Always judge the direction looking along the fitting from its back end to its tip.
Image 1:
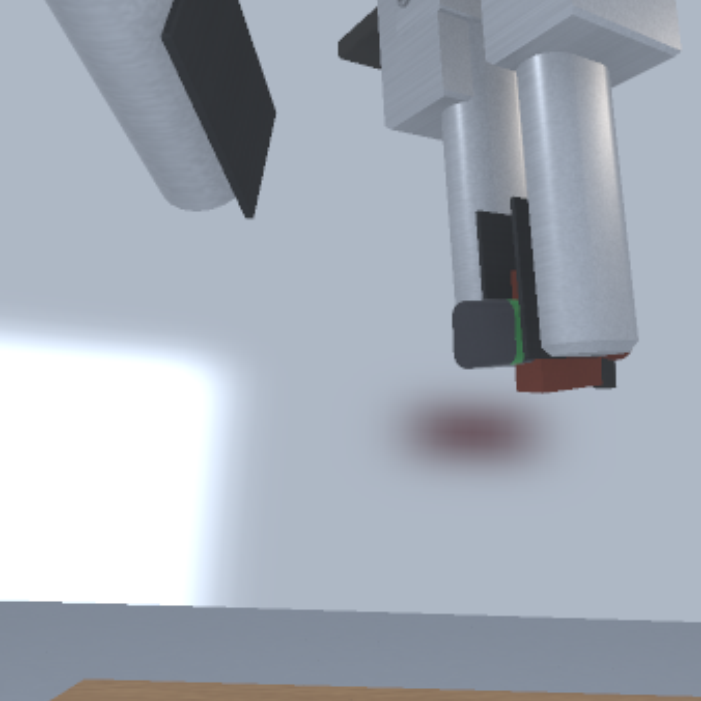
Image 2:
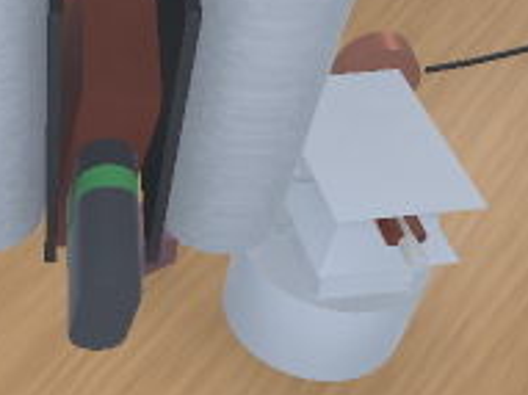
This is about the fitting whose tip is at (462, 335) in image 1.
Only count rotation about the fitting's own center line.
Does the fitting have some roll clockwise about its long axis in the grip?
no
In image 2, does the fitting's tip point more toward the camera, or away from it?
toward
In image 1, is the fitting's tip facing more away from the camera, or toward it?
toward
